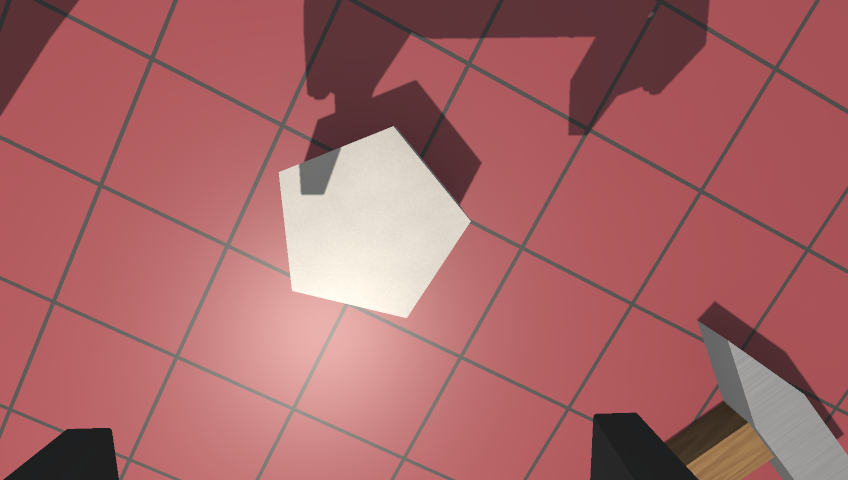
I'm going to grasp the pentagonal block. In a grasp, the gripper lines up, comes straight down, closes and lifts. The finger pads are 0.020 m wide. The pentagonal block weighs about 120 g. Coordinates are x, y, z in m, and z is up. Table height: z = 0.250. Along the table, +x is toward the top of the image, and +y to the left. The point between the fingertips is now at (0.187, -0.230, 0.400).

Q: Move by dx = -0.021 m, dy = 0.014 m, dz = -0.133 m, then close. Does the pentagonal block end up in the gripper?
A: No

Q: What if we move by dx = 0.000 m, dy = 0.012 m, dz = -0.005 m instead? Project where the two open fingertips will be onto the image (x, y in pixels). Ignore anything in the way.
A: (64, 466) and (515, 452)
